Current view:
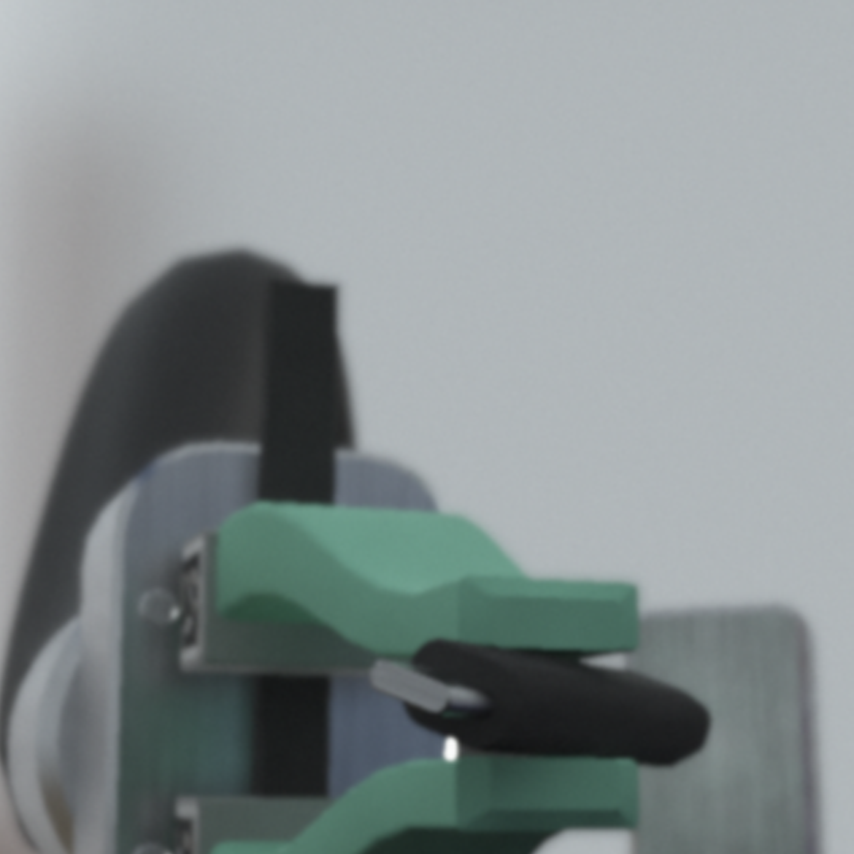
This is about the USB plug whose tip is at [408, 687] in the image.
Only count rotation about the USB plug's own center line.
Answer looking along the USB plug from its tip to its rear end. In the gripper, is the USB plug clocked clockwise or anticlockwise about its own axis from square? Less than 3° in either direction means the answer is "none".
Clockwise
